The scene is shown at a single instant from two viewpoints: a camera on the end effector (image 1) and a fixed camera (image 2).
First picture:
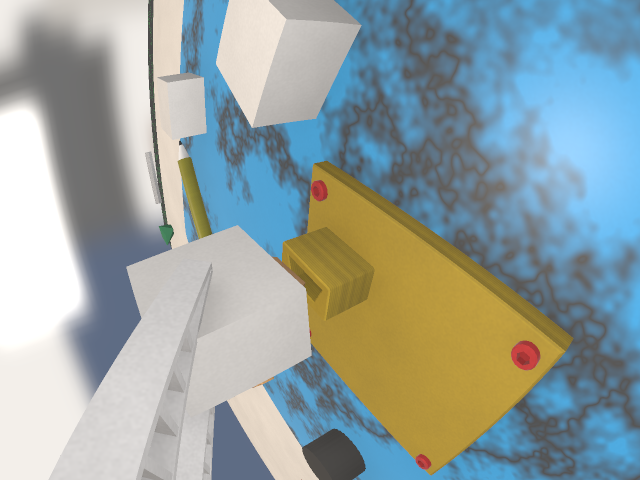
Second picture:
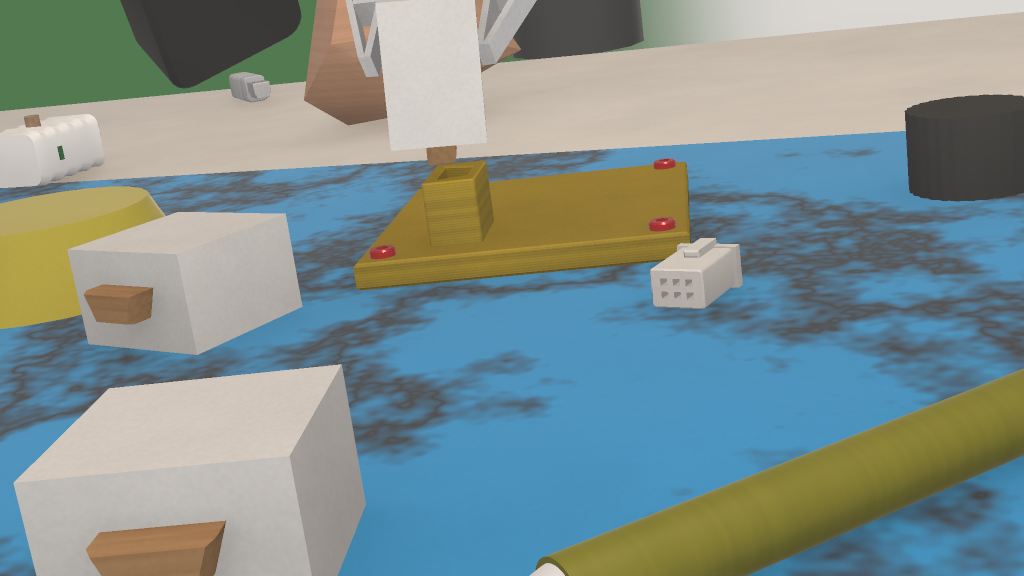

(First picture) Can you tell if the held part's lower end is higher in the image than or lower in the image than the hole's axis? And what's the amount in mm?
Higher, 1.7 mm
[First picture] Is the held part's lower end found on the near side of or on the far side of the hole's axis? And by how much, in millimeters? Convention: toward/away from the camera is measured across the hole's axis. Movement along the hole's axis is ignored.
Near side, 1.2 mm
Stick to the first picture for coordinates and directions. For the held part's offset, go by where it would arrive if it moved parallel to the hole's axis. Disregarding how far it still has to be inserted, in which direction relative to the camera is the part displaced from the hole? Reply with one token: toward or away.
toward
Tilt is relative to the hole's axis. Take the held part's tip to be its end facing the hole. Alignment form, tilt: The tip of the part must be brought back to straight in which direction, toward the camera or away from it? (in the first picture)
The tip must be brought back 2.0° away from the camera.
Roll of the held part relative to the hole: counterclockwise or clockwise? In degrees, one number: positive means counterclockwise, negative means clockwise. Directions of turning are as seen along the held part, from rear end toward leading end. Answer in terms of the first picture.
8.3
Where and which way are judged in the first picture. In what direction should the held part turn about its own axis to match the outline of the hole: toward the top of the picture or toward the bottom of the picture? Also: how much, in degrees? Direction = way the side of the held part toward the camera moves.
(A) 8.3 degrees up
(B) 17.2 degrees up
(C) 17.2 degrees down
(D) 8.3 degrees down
D
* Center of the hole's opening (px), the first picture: [302, 280]
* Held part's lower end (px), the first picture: [291, 278]
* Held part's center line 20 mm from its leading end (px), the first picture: [216, 311]
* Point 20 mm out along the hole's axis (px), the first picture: [230, 310]
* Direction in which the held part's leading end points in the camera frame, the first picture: [0.81, -0.34, 0.48]
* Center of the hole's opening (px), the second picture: [454, 171]
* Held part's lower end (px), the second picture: [443, 159]
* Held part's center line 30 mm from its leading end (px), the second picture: [429, 21]
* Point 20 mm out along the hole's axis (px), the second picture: [441, 81]
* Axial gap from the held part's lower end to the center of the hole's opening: 3.0 mm
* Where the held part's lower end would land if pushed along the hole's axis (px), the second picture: [445, 172]
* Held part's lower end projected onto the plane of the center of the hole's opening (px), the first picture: [301, 274]
